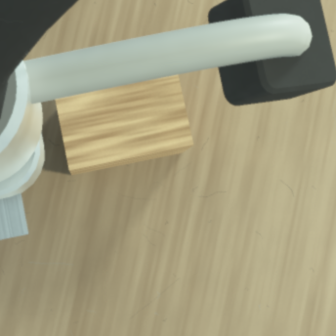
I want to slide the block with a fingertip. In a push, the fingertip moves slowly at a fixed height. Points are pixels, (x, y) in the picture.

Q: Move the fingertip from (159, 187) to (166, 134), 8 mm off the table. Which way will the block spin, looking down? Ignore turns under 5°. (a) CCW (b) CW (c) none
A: a
